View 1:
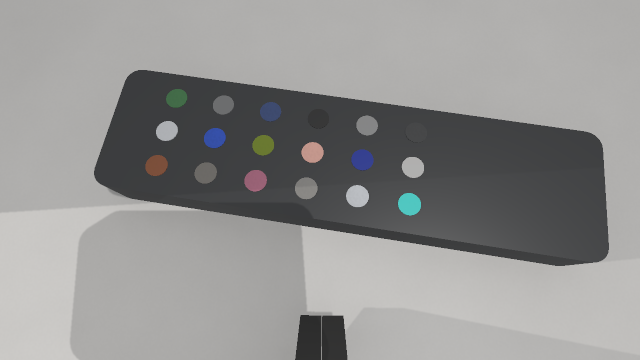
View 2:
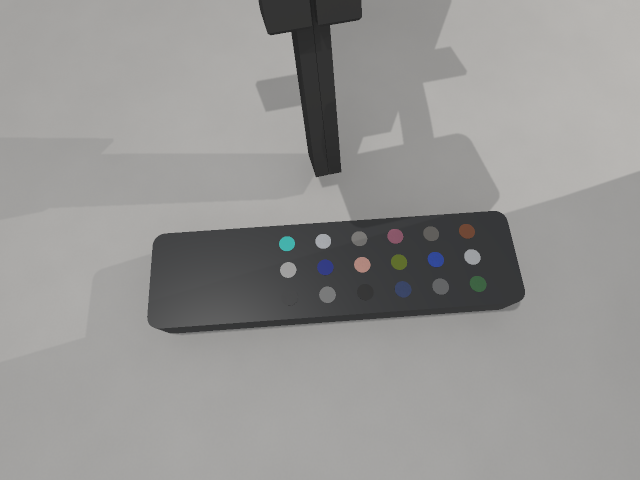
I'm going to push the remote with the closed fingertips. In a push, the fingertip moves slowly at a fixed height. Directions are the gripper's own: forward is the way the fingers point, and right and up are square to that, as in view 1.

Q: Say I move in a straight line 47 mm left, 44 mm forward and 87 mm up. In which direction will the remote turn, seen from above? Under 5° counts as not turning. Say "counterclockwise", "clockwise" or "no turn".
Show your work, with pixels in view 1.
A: The push goes from (321, 347) to (199, 65).
In view 1, it goes mostly up.
The center of mass is at (348, 166).
The push's line passes left of the center of mass.
Pushing up, left of the center of mass, turns it clockwise.
Answer: clockwise
